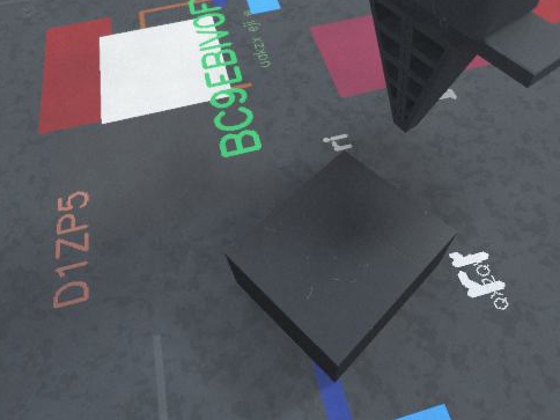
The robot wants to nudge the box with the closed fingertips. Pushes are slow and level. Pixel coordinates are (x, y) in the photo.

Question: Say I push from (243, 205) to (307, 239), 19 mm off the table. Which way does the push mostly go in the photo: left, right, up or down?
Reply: right

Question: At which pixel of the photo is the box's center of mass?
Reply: (339, 259)

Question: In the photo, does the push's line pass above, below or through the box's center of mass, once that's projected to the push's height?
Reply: Through it

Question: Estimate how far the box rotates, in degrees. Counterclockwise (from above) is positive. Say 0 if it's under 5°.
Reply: 0
